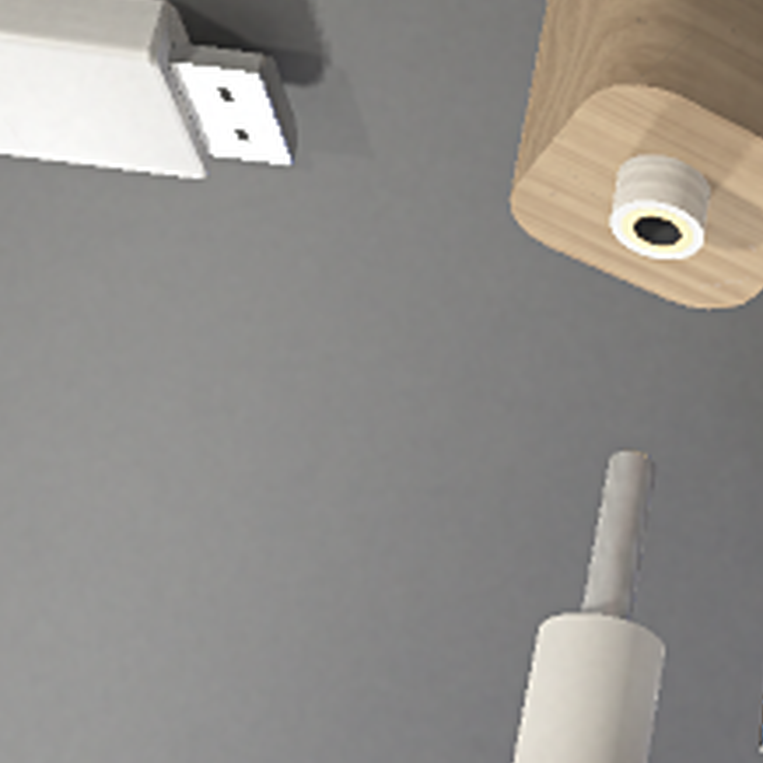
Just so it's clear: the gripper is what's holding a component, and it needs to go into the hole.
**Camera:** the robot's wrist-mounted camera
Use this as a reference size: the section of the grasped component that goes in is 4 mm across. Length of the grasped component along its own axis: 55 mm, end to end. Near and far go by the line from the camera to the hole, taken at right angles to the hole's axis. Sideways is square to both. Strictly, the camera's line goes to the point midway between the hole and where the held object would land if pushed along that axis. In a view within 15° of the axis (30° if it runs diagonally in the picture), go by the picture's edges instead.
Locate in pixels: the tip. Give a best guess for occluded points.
(634, 458)

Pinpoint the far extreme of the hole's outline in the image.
(655, 245)

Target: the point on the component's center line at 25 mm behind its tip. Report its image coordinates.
(589, 717)

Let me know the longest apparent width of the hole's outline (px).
50 px

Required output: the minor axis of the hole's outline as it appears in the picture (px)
29 px

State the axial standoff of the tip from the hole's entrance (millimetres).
25.6 mm

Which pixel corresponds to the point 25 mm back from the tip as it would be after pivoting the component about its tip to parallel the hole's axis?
(596, 717)

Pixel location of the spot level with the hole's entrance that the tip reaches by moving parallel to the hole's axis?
(669, 224)

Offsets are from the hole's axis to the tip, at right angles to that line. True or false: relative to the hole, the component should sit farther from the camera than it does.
True

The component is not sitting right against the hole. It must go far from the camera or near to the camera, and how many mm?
Far from the camera, by 1.3 mm.

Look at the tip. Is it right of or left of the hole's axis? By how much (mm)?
Right, 0.9 mm

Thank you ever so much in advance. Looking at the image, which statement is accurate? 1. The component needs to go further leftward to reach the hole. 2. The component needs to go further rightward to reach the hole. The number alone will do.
1

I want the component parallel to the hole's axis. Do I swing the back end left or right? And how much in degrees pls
Right, 1.3 degrees

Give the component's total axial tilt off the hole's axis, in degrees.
1.4 degrees
